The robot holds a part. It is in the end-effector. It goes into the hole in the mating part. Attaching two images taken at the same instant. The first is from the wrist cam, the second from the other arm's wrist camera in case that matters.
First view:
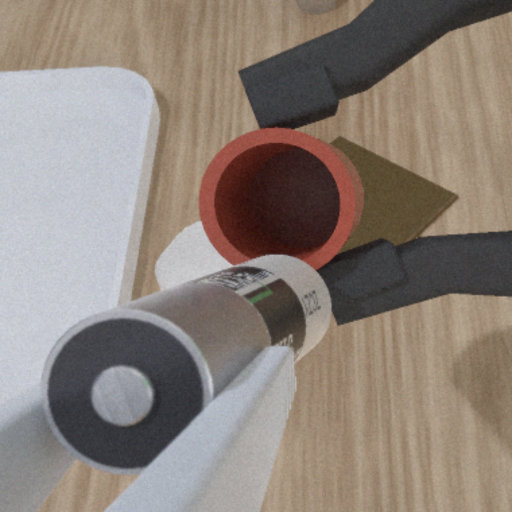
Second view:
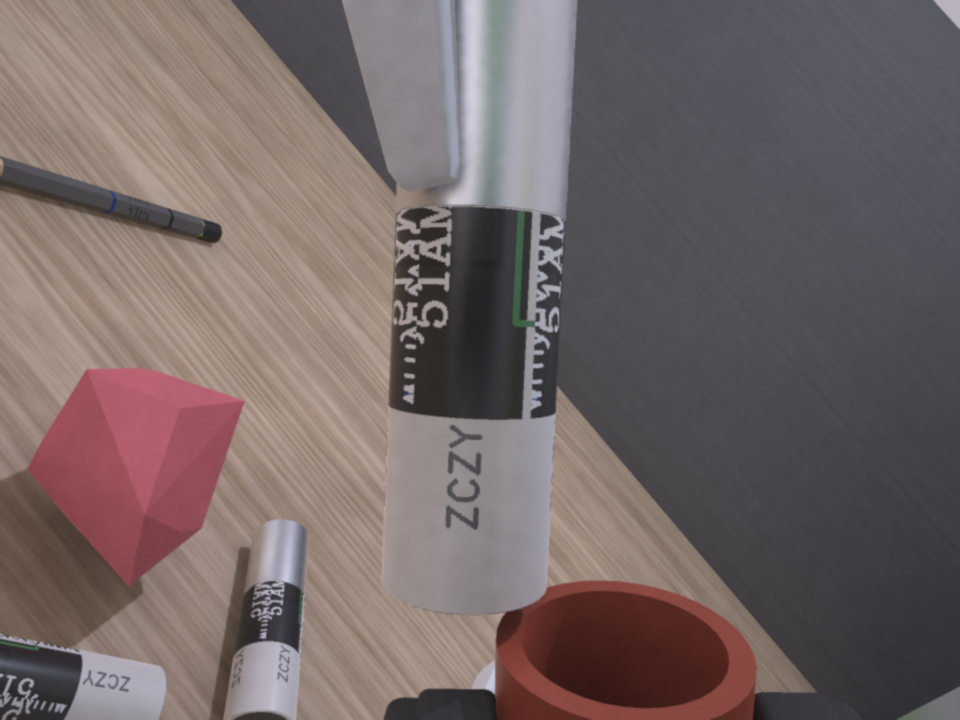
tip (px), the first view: (278, 307)
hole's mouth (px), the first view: (277, 204)
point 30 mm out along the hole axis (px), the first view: (252, 210)
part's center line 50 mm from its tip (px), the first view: (175, 365)
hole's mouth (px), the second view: (622, 641)
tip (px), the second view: (464, 583)
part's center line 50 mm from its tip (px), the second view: (484, 127)
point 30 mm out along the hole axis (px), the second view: (636, 357)
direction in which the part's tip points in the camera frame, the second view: [-0.05, 1.00, 0.06]
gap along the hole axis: 3.2 mm
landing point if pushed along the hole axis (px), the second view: (463, 609)
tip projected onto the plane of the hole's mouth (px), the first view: (280, 304)
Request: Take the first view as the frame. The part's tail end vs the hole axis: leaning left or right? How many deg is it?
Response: left, 7 degrees
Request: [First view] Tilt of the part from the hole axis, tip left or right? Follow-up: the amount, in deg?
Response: right, 7 degrees
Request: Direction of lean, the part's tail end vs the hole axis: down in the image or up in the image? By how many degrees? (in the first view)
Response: down, 1 degree
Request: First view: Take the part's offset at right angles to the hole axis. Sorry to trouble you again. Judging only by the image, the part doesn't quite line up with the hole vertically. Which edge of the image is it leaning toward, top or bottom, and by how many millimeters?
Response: Bottom, 17.6 mm
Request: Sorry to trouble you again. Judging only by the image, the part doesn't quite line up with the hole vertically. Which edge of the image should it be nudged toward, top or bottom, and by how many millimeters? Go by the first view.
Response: Top, 17.6 mm
